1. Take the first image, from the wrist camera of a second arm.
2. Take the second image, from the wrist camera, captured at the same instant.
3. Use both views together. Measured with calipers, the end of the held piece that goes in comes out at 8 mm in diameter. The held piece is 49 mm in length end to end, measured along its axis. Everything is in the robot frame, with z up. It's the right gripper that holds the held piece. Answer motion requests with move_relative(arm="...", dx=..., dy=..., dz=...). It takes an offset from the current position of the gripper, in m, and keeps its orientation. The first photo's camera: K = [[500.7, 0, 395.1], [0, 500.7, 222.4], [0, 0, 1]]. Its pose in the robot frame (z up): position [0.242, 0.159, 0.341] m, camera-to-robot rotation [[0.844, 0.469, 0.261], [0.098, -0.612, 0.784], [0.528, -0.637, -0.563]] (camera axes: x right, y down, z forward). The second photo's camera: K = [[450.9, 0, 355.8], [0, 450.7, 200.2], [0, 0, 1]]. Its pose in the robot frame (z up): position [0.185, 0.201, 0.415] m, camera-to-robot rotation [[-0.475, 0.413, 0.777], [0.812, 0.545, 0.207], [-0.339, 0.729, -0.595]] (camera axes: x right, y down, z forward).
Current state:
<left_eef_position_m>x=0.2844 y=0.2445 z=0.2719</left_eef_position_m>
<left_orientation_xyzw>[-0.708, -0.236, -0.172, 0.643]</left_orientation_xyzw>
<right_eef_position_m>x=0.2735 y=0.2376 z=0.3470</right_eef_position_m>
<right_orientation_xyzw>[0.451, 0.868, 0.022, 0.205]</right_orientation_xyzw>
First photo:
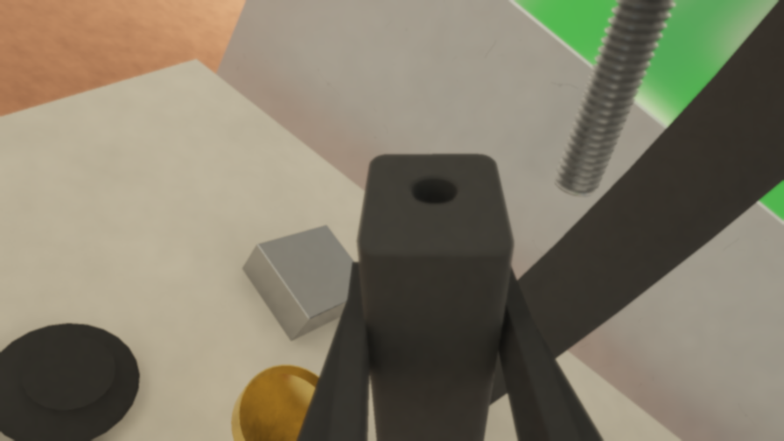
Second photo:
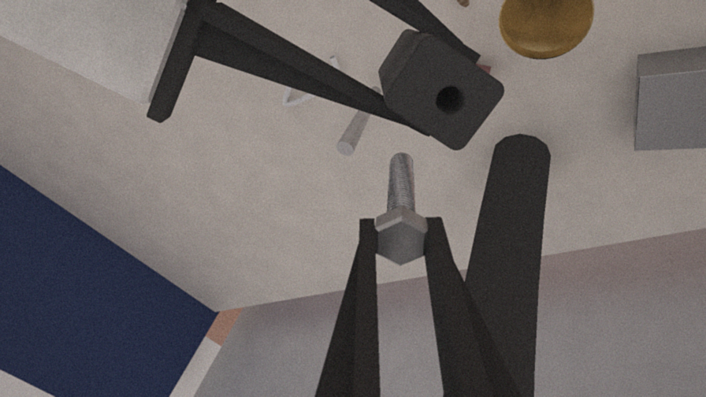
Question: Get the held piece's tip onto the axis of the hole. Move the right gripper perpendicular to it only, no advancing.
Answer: move_relative(arm="right", dx=-0.0211, dy=0.0002, dz=-0.0140)
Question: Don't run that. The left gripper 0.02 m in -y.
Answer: move_relative(arm="left", dx=0.0000, dy=-0.0200, dz=0.0000)
